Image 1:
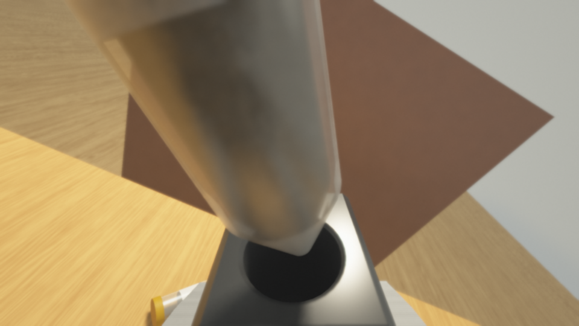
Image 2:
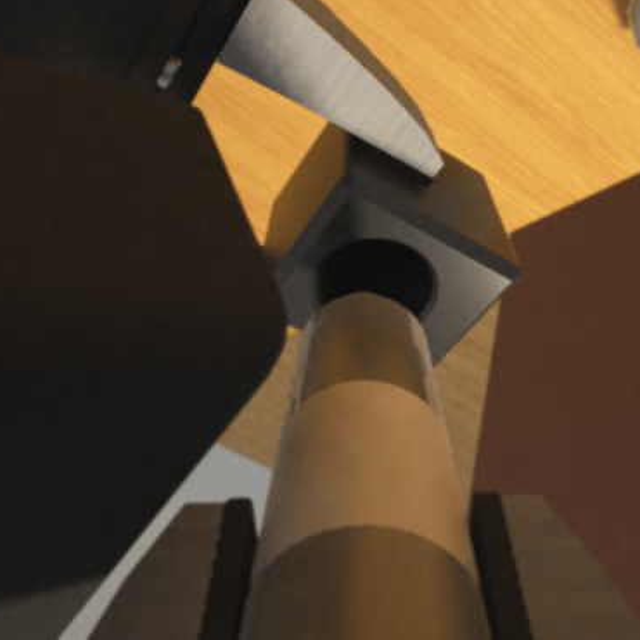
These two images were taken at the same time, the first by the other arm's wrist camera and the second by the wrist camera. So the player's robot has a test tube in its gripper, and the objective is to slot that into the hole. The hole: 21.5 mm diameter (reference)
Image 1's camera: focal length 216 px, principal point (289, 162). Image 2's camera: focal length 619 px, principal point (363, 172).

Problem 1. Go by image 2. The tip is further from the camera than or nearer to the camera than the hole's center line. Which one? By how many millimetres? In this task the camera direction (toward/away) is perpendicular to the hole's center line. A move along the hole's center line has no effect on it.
1 mm further
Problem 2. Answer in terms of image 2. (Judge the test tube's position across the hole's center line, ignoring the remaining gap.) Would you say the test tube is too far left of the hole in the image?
Yes
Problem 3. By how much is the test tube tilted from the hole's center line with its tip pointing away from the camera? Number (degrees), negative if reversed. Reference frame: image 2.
16
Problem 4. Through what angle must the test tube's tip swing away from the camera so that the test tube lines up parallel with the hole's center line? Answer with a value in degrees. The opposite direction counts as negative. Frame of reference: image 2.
-16
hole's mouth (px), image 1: (292, 248)
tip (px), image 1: (300, 244)
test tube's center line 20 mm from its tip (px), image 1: (273, 173)
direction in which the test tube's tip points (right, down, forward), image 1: [0.23, 0.76, 0.61]
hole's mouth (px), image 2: (374, 290)
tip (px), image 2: (362, 305)
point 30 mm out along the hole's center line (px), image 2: (381, 430)
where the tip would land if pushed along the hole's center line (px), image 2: (362, 293)
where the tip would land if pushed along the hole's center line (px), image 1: (299, 254)
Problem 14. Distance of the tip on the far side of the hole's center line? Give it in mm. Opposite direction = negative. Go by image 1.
-1
